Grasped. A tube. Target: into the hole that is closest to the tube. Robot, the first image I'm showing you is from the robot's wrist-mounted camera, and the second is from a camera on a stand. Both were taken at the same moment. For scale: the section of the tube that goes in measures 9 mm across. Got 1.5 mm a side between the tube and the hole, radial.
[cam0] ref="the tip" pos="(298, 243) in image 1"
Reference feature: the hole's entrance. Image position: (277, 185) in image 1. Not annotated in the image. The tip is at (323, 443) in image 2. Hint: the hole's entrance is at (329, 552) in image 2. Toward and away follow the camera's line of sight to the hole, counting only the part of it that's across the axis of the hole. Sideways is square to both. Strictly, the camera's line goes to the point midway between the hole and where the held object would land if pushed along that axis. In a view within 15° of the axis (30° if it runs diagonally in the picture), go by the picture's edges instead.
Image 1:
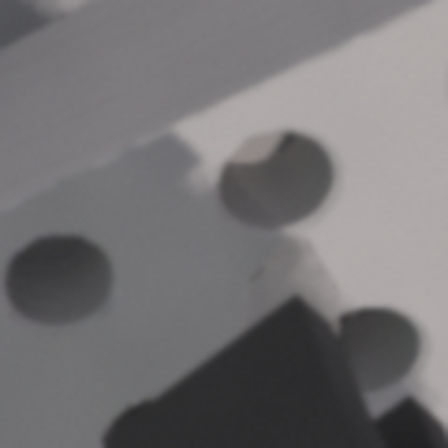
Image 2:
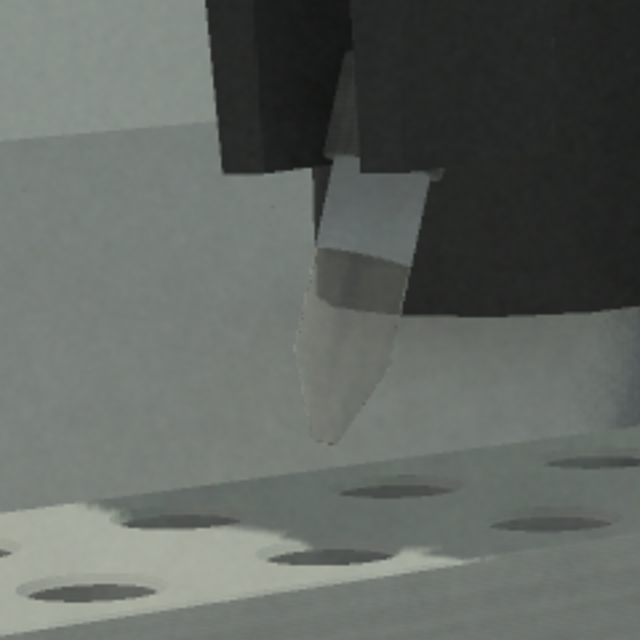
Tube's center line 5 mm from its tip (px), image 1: (294, 275)
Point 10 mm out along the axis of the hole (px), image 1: (298, 232)
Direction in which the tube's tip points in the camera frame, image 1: [0.28, -0.66, 0.70]
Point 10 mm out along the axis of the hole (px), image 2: (326, 445)
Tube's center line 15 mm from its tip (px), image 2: (357, 285)
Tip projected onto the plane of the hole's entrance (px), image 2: (326, 549)
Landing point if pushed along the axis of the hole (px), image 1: (277, 194)
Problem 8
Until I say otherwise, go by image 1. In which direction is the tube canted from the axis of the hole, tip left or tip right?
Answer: Right
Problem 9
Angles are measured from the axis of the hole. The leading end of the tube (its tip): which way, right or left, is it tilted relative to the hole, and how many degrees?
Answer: Right, 18°
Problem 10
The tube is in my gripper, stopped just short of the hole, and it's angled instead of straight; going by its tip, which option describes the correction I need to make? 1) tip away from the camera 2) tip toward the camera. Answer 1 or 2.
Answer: 1
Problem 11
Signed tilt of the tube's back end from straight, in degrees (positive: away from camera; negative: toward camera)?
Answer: +4°
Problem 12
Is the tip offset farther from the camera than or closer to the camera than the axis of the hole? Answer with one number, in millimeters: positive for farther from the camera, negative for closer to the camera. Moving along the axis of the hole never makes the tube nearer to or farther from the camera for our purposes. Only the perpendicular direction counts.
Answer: 1.1
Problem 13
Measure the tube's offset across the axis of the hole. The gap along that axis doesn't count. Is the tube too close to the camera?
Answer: No.
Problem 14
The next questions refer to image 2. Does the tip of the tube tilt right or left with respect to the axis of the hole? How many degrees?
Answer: 14° left
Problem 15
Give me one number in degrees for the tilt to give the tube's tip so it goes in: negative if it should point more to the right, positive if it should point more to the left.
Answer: -14°
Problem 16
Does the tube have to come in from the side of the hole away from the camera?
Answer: Yes
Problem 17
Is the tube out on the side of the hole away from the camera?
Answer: Yes
